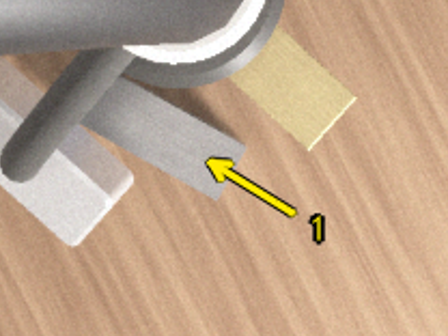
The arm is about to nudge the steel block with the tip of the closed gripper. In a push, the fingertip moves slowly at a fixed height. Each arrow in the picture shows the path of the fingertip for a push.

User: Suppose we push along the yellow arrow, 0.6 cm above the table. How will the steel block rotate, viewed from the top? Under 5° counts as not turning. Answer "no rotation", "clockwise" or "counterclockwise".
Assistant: no rotation
